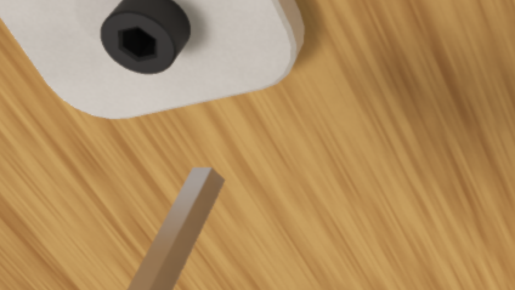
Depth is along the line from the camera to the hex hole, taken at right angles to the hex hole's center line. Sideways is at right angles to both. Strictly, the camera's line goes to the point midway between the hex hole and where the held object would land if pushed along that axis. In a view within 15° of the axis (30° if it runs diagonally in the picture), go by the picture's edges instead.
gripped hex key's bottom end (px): (207, 178)
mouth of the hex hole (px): (137, 44)
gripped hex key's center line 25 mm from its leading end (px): (156, 279)
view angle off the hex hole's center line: 38°
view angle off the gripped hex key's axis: 43°
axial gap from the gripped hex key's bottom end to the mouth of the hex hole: 26.5 mm
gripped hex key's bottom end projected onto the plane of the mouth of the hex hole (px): (248, 98)

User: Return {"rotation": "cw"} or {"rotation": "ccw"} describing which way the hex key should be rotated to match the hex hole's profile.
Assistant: {"rotation": "ccw"}

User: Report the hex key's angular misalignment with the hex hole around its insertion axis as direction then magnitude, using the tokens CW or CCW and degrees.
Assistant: CW 13
